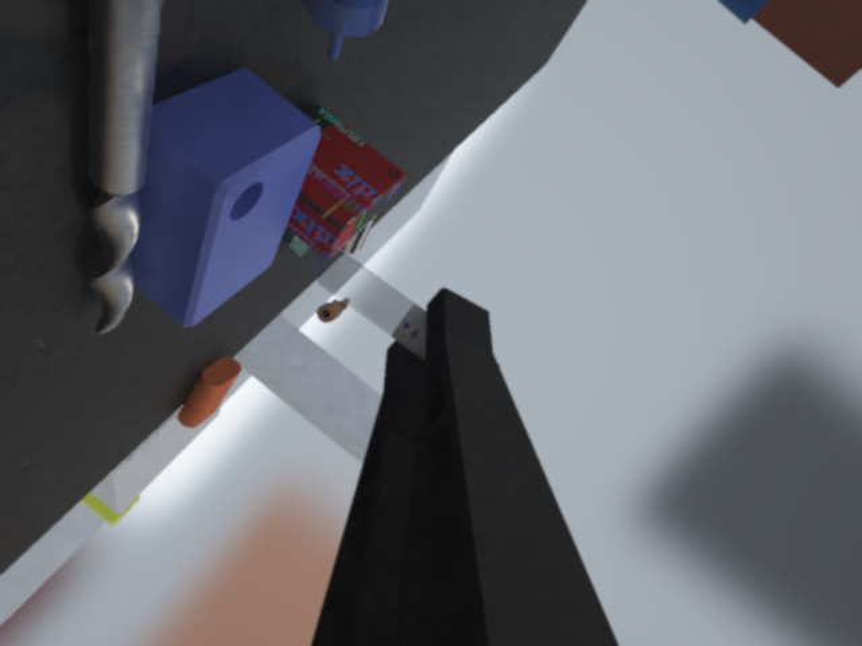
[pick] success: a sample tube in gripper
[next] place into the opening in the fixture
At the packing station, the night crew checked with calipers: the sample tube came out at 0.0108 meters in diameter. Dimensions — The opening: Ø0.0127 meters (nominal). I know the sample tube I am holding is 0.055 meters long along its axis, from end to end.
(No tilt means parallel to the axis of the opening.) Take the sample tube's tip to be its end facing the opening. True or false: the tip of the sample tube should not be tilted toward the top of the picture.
False

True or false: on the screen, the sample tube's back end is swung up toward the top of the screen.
True

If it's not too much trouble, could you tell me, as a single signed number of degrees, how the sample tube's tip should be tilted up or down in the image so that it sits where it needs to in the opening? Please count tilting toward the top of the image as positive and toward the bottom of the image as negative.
+3°

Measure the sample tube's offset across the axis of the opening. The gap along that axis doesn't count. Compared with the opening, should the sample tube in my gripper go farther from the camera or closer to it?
It should go closer to the camera.
